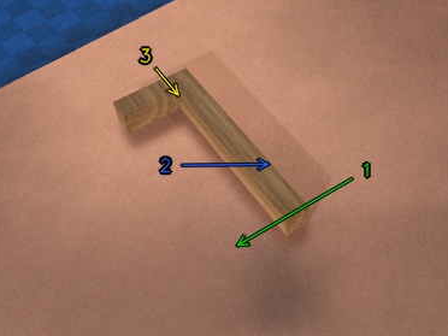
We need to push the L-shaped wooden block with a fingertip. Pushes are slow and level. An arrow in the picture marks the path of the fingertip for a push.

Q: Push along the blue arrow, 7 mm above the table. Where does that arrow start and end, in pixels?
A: From (182, 165) to (268, 164)

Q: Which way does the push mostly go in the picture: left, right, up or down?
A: right

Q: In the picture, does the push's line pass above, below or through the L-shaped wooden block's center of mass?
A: Below it

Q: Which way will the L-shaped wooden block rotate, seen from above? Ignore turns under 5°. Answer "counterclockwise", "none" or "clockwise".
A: counterclockwise
